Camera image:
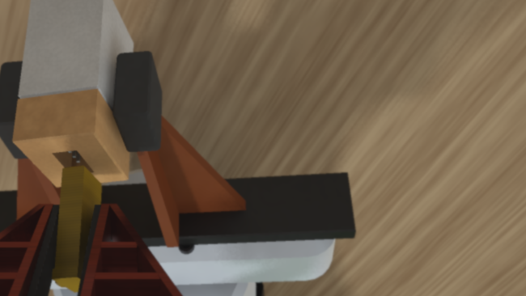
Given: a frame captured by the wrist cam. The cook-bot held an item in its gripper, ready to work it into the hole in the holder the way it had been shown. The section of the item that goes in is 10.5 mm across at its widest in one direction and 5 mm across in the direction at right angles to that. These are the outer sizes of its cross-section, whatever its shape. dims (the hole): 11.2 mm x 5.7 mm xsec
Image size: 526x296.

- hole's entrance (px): (73, 162)
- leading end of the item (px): (82, 175)
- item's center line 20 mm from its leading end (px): (77, 264)
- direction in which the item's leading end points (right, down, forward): [0.00, -0.90, 0.43]
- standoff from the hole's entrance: 2.6 mm
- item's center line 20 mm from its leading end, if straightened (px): (76, 263)
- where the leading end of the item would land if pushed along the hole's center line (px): (83, 164)

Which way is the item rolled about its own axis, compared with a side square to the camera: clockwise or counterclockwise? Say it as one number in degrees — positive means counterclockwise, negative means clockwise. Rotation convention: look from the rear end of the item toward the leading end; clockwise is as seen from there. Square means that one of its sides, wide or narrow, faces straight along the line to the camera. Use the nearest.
+23.2

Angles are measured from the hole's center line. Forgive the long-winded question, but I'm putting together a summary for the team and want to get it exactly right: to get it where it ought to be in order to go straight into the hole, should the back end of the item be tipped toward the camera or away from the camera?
Toward

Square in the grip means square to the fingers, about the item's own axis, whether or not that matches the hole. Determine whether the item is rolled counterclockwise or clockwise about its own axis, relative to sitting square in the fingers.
counterclockwise
